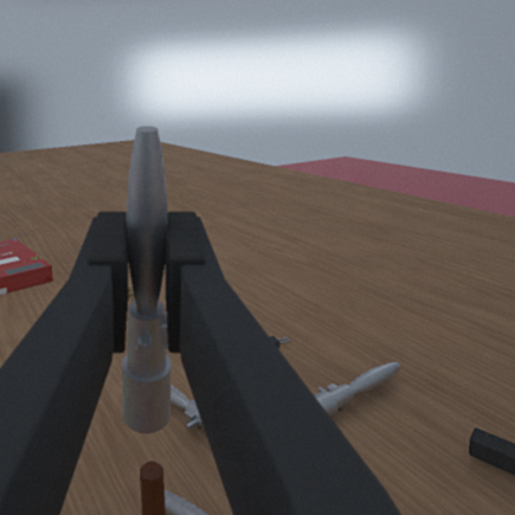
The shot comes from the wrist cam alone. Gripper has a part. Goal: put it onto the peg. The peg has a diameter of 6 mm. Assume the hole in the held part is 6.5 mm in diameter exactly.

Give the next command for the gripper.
Swing the part's back end 2.5° left and 10.7° away from the camera, pivoting on its bottom. Shift the part 0.5 mm right and 1.4 mm away from the camera. Then guide it straight on.
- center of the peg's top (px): (151, 465)
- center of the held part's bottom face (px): (146, 414)
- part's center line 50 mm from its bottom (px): (146, 229)
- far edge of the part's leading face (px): (145, 396)
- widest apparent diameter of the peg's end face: 13 px
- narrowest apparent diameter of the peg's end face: 10 px
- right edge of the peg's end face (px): (157, 465)
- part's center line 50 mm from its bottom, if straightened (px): (136, 214)
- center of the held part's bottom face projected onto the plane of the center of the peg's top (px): (149, 469)
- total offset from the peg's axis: 1.5 mm
